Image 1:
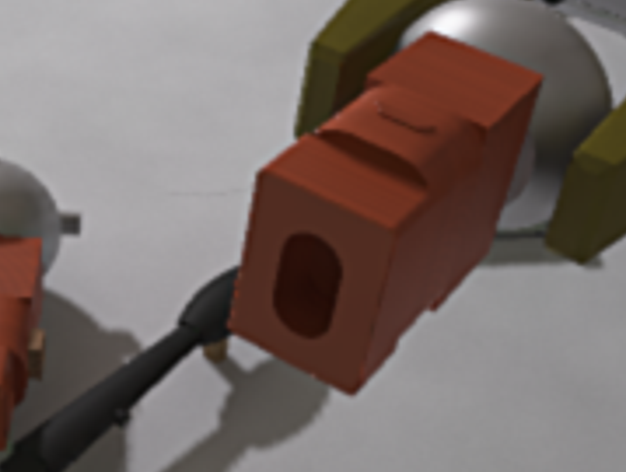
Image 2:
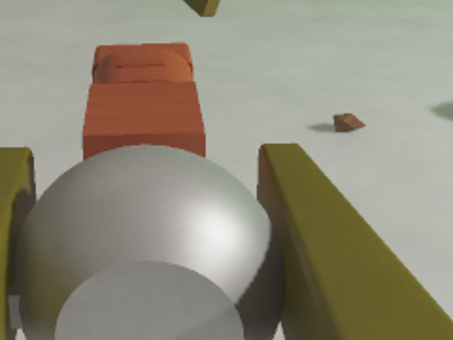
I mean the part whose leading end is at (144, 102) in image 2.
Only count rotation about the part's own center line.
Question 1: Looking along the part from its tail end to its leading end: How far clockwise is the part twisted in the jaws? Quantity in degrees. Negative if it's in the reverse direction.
-0.8
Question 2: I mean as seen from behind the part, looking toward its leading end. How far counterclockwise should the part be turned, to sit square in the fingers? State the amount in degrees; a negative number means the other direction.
-0.8
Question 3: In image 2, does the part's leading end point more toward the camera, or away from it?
Away
